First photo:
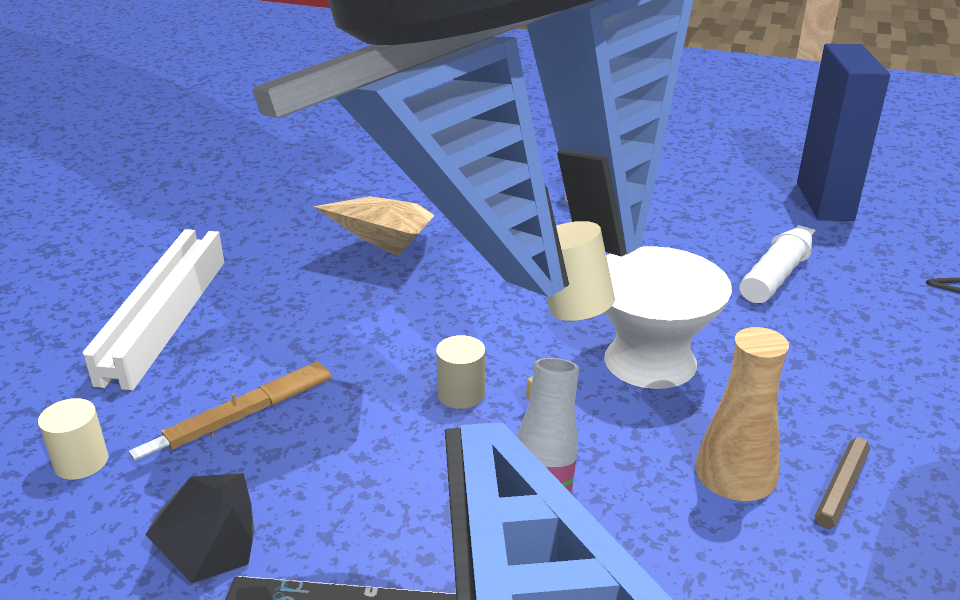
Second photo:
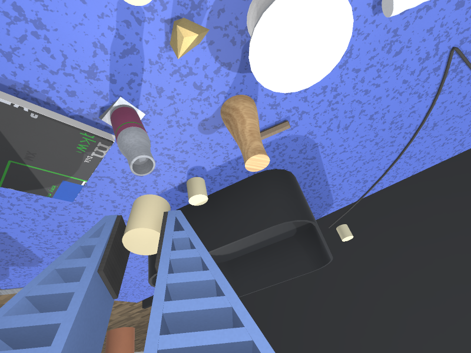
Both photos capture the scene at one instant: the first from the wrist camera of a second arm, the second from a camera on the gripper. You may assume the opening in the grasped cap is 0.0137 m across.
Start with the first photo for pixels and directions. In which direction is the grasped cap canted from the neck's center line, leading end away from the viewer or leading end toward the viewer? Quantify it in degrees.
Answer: 12 deg away
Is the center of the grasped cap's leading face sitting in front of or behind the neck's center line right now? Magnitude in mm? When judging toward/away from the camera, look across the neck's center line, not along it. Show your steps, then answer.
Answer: The first photo: leading end at [582, 305], neck at [556, 365]
The second photo: leading end at [151, 207], neck at [143, 166]
Let g be the gap along the axis, d the offset away from the first photo's camera, and s the offset to the right in the first photo
s ≈ 4.8 mm
In the first photo it looks 16.3 mm out along the axis: 0.95 g + 0.32 d = 16.3
In the second photo it looks 19.8 mm out along the axis: 0.58 g - 0.58 d + 0.58 s = 19.8
Solving: g = 20.2 mm, d = -9.1 mm
=> 9.1 mm in front
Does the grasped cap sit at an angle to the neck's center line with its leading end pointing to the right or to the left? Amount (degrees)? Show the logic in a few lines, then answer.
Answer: Leading end at [582, 305]
20 mm back along its center line: [566, 235]
If it were straight, that would be at [592, 230]
The difference has a component of 24.1 px to the left
At about 3.95 px/mm, that's 24.1 / 3.95 = 6.1 mm
Its rear end leans asin(6.1 / 20) = 18° that way, so its leading end points to the right
=> 18 deg right
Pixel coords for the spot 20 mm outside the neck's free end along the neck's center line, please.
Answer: [565, 295]
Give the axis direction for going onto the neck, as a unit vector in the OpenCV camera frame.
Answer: [-0.09, 0.96, 0.27]
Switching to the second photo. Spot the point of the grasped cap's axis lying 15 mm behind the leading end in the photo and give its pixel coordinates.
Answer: [146, 232]
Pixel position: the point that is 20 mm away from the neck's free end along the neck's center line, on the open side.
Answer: [152, 190]
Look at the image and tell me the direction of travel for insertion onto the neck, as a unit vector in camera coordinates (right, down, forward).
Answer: [-0.44, -0.57, 0.70]
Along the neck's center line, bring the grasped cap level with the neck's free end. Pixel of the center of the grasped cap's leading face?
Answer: [142, 182]
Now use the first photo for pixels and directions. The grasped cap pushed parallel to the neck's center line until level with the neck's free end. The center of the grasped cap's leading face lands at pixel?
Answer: [573, 378]
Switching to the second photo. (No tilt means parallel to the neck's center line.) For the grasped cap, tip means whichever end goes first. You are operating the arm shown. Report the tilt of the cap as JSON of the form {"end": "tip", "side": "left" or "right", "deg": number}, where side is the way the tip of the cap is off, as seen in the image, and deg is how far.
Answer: {"end": "tip", "side": "right", "deg": 21}
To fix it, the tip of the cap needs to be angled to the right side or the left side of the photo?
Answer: It needs to be angled to the left side.
